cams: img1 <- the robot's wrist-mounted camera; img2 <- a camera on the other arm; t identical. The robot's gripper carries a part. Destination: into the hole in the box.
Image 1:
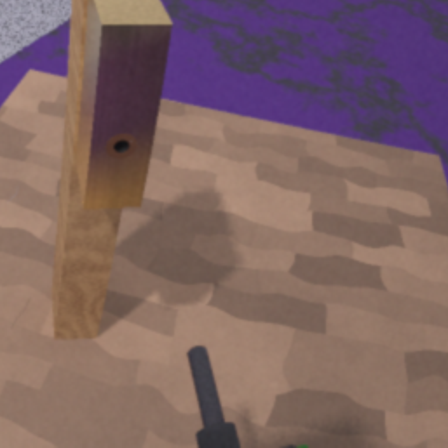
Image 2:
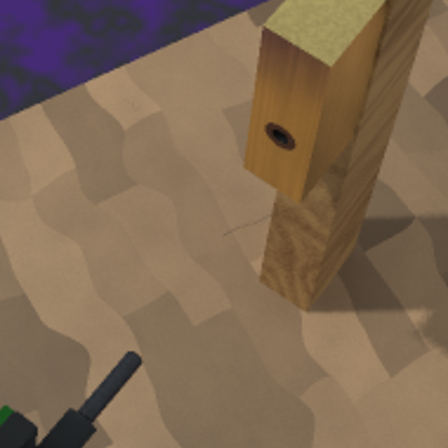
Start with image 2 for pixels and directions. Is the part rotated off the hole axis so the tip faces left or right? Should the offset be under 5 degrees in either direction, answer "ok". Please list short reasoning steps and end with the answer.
Tip at (136, 355)
20 mm back along its center line: (76, 427)
If it were straight, that would be at (76, 427)
The difference has a component of 0.0 px right
At about 4.91 px/mm, that's 0.0 / 4.91 = 0.0 mm
Its tail end leans asin(0.0 / 20) = 0° that way
Answer: ok
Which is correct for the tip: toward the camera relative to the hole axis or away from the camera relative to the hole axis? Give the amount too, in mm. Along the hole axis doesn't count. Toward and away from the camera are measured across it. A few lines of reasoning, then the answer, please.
Image 2: tip at (136, 355), hole at (280, 136)
Image 1: tip at (196, 349), hole at (121, 146)
Let g be the gap along the axis, d the offset away from image 2's camera, and s the offset to the right in image 2
s ≈ 6.4 mm
In image 2 it looks 54.1 mm out along the axis: 0.88 g + 0.47 d - 0.01 s = 54.1
In image 1 it looks 5.3 mm across the axis (right is positive): -0.52 d + 0.86 s = 5.3
Solving: g = 61.3 mm, d = 0.4 mm
Answer: Away, 0.4 mm
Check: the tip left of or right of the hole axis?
Right
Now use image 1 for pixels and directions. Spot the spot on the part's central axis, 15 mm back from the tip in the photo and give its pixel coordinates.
(212, 416)
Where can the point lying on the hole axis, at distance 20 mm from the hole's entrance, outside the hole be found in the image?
(134, 199)
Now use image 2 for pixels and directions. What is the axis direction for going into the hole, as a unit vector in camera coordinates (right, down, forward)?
[0.60, -0.65, 0.46]
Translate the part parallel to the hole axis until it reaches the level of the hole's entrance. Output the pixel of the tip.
(301, 155)
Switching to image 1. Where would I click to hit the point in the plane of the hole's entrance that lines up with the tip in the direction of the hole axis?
(143, 151)
